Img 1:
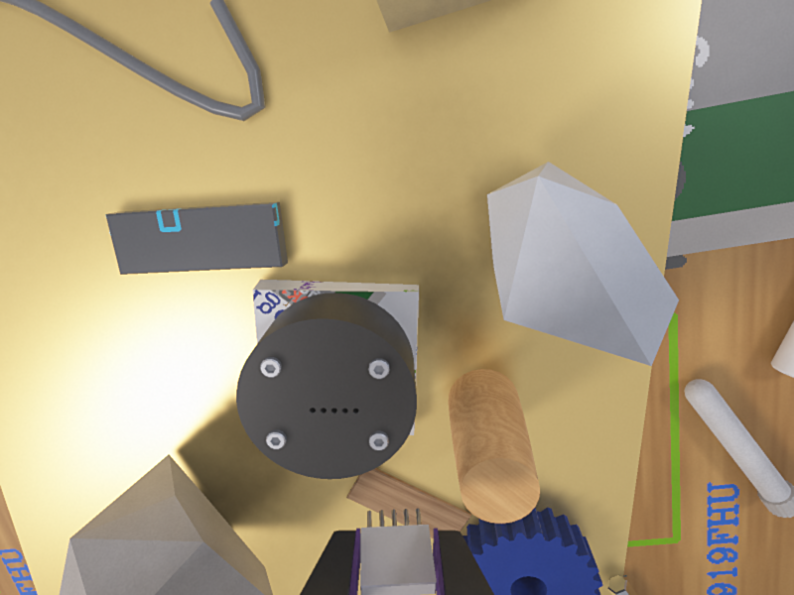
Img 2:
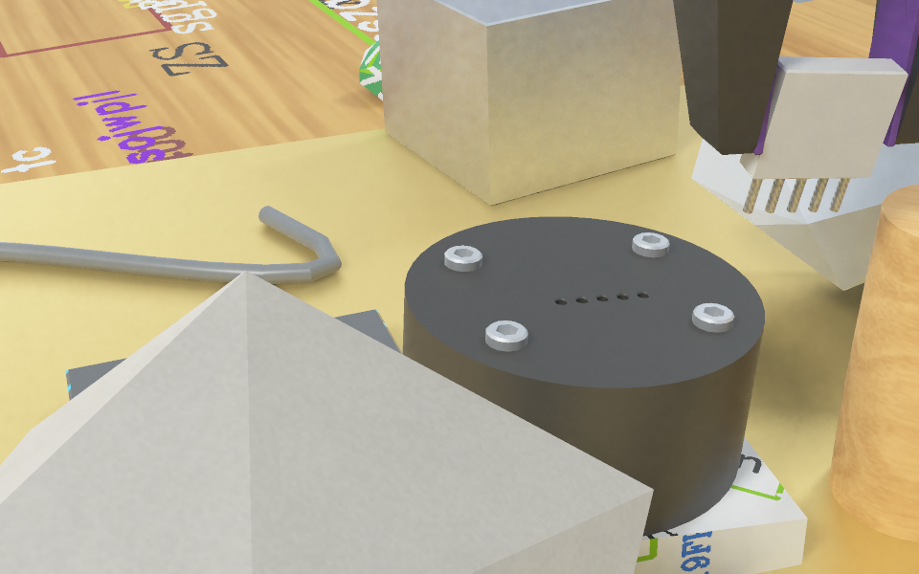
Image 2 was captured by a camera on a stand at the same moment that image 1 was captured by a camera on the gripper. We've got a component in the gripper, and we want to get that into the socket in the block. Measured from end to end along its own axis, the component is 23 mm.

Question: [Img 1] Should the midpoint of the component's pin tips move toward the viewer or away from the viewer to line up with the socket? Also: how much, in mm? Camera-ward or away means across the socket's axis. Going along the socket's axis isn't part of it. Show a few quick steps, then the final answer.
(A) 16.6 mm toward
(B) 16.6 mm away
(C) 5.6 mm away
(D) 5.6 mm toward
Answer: Img 1: leading end at [393, 510], socket at [334, 410]
Img 2: leading end at [791, 210], socket at [602, 298]
Let g be the gap along the axis, d the offset away from img 1's camera, and s the offset to the right in img 1
s ≈ 21.4 mm
In img 1 it looks 23.7 mm out along the axis: 0.53 g + 0.84 d - 0.11 s = 23.7
In img 2 it looks 15.6 mm out along the axis: 0.88 g - 0.45 d + 0.14 s = 15.6
Solving: g = 22.8 mm, d = 16.6 mm
Answer: A

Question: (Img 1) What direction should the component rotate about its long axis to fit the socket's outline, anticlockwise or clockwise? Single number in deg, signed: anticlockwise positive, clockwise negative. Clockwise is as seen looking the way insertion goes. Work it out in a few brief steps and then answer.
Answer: Across its leading end, its midline runs from [367, 512] to [420, 509]
Matched to the socket, that would run from [367, 511] to [420, 510]
So it's rolled about 1° anticlockwise
Answer: -1

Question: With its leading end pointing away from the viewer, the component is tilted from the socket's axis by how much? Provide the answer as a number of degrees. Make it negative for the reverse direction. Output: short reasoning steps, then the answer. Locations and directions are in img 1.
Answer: Leading end at [393, 510]
20 mm back along its center line: [397, 578]
If it were straight, that would be at [393, 570]
The difference has a component of 8.6 px away from the viewer
At about 3.14 px/mm, that's 8.6 / 3.14 = 2.7 mm
Its tail end leans asin(2.7 / 20) = 8° that way, so its leading end points toward the viewer
Answer: -8

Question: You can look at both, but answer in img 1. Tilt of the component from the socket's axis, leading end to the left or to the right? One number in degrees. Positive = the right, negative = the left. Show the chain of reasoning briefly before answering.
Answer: Leading end at [393, 510]
20 mm back along its center line: [397, 578]
If it were straight, that would be at [393, 570]
The difference has a component of 5.9 px to the right
At about 4.01 px/mm, that's 5.9 / 4.01 = 1.5 mm
Its tail end leans asin(1.5 / 20) = 4° that way, so its leading end points to the left
Answer: -4

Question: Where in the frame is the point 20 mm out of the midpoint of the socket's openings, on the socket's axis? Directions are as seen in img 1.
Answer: [325, 448]

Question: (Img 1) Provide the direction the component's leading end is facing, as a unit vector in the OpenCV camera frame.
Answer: [-0.06, -0.43, 0.90]

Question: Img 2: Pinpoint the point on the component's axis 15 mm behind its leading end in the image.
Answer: [822, 118]

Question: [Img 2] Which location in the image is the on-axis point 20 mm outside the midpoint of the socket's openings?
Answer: [615, 183]

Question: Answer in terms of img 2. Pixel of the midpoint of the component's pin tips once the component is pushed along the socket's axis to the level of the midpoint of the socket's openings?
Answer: [766, 346]

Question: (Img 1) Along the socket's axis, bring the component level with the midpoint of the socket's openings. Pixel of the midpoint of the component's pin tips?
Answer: [394, 461]
